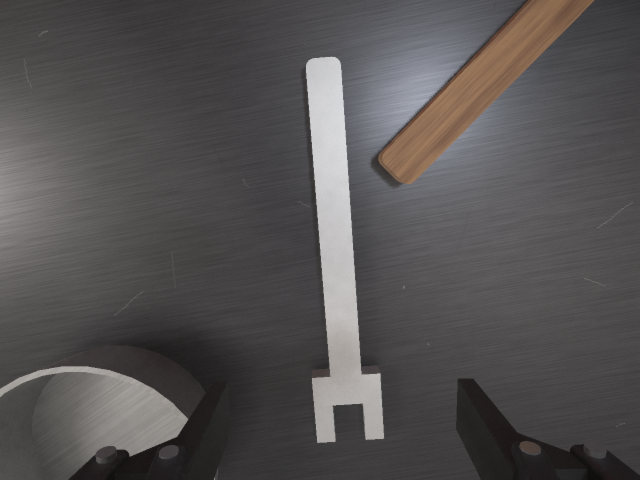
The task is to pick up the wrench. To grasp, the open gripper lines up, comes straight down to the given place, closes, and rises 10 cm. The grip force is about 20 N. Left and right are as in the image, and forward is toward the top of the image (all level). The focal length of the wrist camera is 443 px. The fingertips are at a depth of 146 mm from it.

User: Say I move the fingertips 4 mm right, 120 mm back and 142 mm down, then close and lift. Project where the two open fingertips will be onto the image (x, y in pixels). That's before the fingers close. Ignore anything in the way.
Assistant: (285, 455) and (394, 454)

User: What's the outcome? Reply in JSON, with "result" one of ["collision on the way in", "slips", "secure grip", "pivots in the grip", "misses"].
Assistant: {"result": "misses"}

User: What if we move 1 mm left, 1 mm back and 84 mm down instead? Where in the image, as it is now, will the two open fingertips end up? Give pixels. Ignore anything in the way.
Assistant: (262, 320) and (407, 318)
